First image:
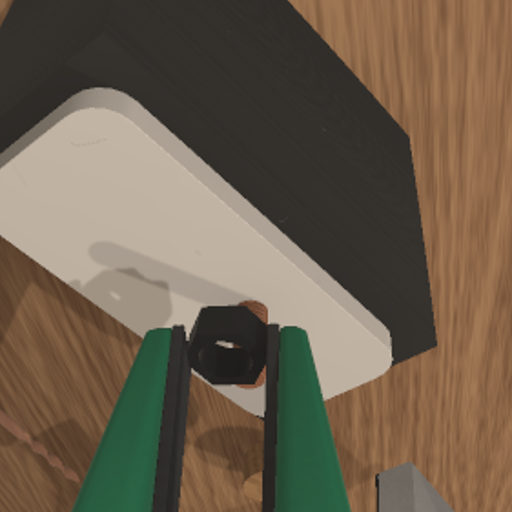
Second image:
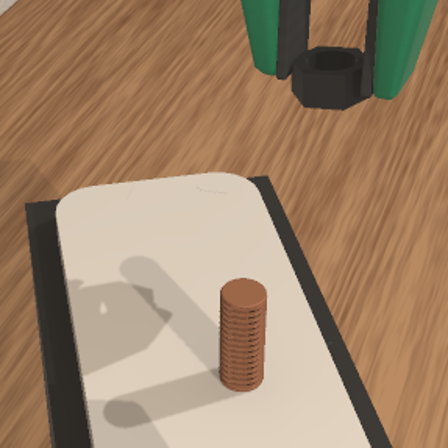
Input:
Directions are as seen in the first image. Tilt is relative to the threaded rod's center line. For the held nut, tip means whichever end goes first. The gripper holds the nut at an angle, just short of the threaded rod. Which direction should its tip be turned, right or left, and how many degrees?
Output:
Left, 5.5 degrees
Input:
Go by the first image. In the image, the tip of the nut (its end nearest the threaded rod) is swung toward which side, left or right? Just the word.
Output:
right
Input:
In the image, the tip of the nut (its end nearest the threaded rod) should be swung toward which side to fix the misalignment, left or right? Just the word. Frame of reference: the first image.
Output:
left
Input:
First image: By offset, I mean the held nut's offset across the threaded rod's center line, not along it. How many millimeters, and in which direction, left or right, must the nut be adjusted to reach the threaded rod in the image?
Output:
3 mm, right
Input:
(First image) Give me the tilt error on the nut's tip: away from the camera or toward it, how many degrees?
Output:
Away from the camera, 3.0°
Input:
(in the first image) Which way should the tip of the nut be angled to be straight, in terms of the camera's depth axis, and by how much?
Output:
Toward the camera, 3.0°
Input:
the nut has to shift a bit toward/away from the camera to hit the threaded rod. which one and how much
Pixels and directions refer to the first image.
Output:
away, 29 mm
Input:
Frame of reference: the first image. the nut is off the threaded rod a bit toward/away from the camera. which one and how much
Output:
toward, 29 mm
